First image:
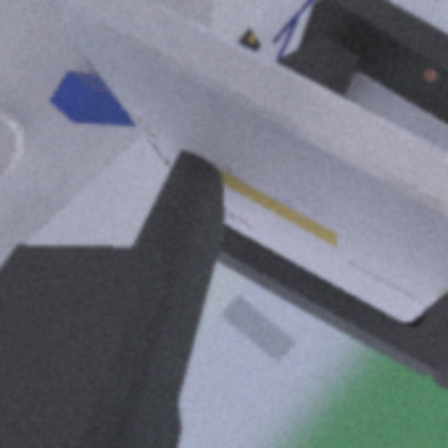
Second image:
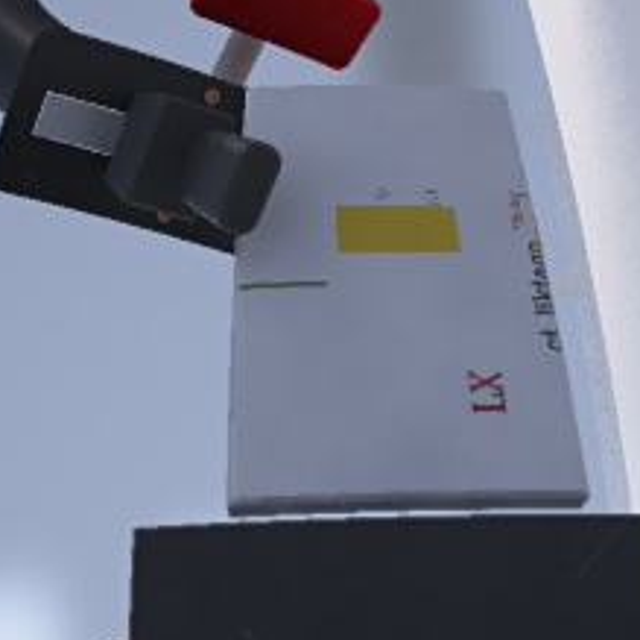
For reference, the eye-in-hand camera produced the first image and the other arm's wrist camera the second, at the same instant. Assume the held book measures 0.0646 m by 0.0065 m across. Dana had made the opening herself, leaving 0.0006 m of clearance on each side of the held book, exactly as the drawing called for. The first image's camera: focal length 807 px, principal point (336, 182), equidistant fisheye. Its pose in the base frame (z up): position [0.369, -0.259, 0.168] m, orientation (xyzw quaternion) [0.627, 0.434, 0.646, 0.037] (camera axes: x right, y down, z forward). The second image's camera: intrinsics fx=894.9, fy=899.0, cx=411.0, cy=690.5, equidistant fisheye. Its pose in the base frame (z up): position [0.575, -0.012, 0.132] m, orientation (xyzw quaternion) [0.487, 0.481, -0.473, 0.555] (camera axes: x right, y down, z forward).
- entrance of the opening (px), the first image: (316, 259)
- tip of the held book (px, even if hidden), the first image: (304, 254)
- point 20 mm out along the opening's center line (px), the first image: (314, 246)
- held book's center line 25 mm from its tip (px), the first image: (300, 236)
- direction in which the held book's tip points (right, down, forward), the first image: [0.00, 0.25, 0.97]
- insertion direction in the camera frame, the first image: [0.00, 0.25, 0.97]
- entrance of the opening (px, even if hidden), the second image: (400, 538)
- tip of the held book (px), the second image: (412, 505)
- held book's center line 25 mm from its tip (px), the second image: (403, 389)
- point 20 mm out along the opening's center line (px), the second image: (393, 439)
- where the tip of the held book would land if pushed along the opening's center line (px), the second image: (415, 541)
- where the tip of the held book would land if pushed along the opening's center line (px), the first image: (305, 258)

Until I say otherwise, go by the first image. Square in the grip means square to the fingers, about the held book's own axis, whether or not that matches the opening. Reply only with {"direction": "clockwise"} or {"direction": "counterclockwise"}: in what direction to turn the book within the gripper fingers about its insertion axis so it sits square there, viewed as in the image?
{"direction": "counterclockwise"}

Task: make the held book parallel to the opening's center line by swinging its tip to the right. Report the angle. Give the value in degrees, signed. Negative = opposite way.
0

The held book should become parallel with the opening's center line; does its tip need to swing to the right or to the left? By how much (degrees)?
0 deg

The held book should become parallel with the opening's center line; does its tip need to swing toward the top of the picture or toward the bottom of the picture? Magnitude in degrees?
0 deg
